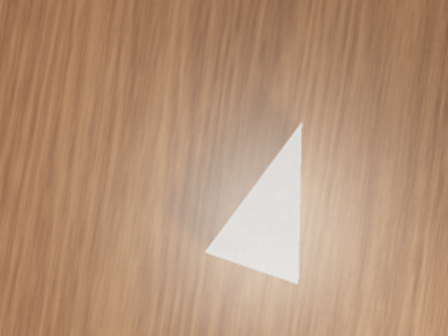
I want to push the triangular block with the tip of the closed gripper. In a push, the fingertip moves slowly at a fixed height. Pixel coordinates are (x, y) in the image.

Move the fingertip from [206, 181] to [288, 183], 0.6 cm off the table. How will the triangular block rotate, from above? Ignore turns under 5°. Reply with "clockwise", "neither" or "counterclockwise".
clockwise
